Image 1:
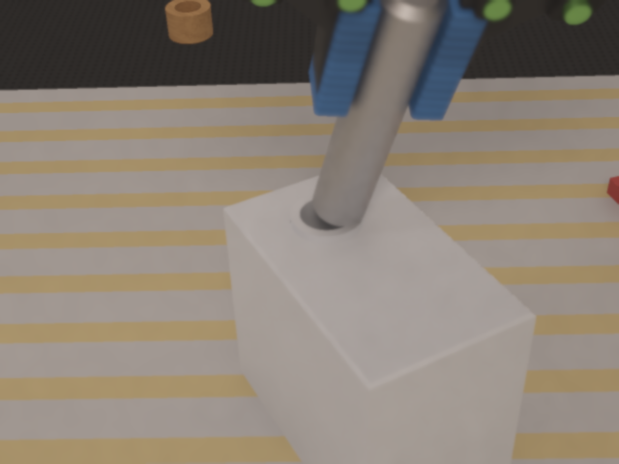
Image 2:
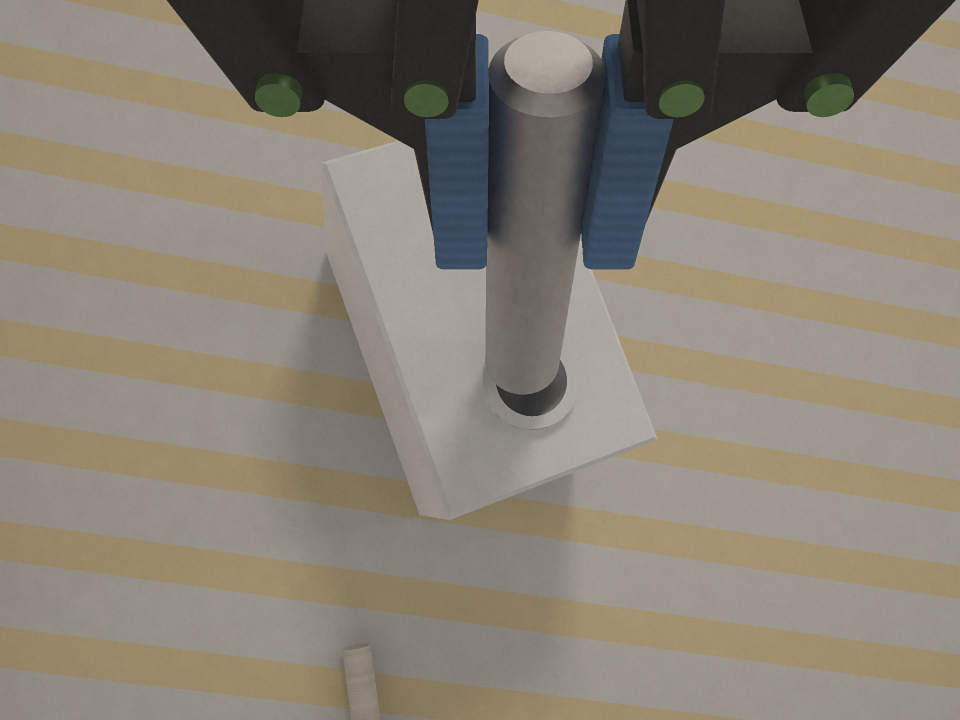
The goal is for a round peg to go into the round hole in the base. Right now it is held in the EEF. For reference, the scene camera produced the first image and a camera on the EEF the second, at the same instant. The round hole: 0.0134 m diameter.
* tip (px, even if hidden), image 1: [338, 207]
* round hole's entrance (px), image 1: [326, 213]
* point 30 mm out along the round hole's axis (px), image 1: [324, 106]
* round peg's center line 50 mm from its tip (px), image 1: [388, 63]
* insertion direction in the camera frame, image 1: [0.03, 0.78, 0.62]
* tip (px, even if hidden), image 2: [521, 366]
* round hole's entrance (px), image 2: [531, 379]
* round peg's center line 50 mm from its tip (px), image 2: [538, 179]
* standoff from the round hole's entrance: 3.0 mm
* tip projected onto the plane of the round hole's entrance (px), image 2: [518, 368]
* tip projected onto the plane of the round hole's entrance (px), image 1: [338, 217]
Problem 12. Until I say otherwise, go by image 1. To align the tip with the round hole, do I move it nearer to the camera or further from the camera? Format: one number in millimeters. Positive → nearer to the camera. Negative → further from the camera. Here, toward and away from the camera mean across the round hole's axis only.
-1.6
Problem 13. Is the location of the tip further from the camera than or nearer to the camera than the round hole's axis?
nearer
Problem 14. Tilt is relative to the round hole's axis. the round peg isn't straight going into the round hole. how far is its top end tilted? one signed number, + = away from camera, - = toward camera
-18.5°
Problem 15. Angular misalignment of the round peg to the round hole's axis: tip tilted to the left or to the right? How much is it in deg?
left, 11.4°
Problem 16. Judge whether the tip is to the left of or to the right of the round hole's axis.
right
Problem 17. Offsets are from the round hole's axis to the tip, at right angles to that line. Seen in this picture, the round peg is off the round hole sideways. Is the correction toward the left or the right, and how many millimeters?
Toward the left, 2.7 mm
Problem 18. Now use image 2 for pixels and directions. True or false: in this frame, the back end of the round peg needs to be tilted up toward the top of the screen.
False
